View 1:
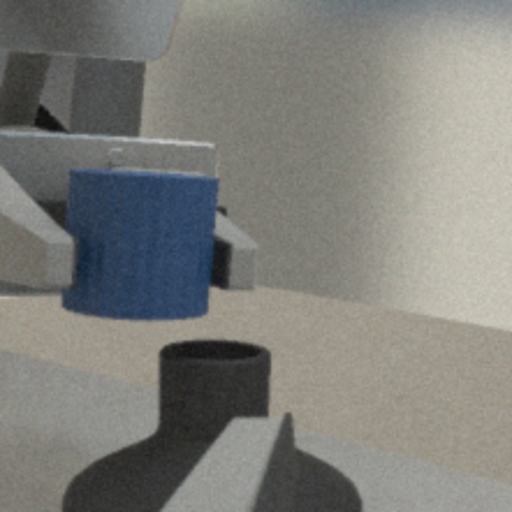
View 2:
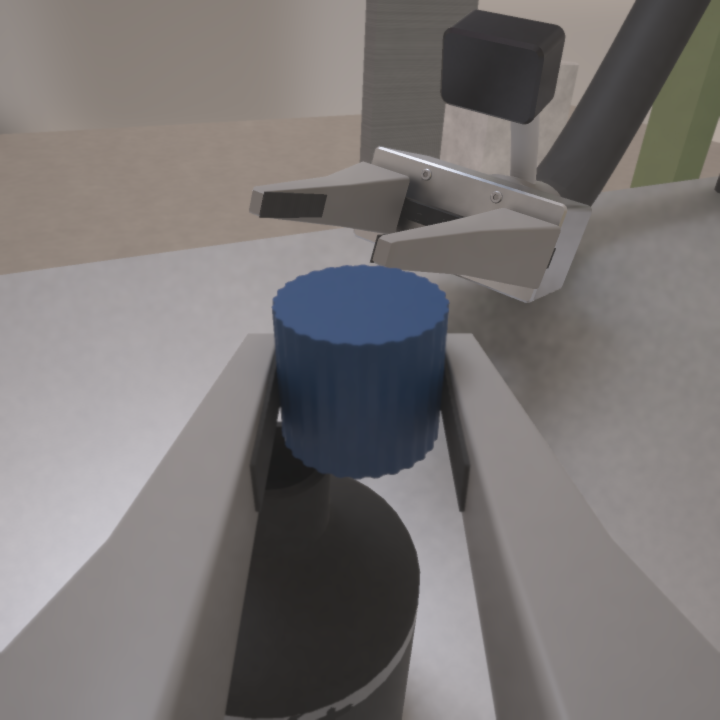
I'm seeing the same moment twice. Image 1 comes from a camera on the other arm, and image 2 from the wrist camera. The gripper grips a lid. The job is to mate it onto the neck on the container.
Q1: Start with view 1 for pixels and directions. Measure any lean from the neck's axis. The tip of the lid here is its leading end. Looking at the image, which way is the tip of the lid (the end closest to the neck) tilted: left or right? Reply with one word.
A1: left
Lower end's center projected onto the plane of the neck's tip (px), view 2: (358, 461)

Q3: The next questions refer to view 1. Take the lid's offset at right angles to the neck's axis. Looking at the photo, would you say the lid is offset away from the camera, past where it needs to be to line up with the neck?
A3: No
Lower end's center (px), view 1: (134, 308)
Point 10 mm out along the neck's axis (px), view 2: (270, 411)
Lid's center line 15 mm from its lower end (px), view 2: (360, 350)
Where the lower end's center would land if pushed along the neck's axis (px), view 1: (133, 353)
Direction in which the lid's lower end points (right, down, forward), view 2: [0.00, 0.85, 0.53]
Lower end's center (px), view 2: (360, 425)
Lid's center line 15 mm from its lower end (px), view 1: (140, 224)
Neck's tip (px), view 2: (272, 455)
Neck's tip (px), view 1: (215, 350)
